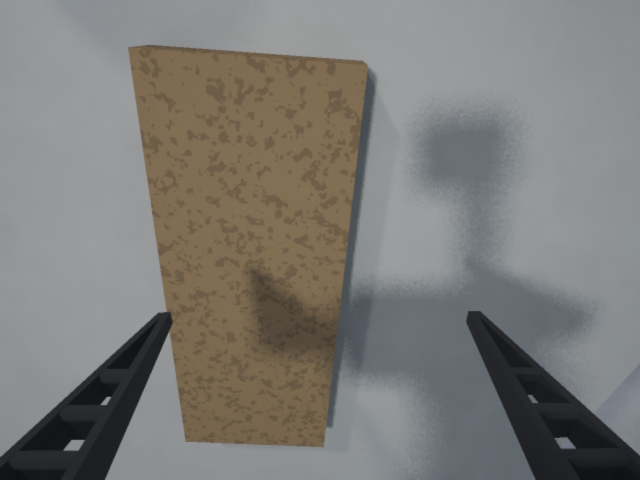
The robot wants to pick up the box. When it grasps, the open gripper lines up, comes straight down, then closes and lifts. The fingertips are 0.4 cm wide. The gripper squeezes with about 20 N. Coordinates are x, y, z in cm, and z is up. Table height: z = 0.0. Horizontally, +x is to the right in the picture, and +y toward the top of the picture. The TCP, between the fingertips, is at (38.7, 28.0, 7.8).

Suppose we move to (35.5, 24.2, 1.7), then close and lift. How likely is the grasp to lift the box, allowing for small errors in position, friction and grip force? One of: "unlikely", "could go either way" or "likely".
could go either way

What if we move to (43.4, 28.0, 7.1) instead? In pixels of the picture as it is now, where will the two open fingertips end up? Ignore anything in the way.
(321, 302) and (602, 301)

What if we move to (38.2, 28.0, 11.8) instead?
(94, 433) and (506, 431)

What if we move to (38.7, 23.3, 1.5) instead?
(228, 309) and (409, 308)

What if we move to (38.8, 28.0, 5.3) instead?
(198, 272) and (448, 271)
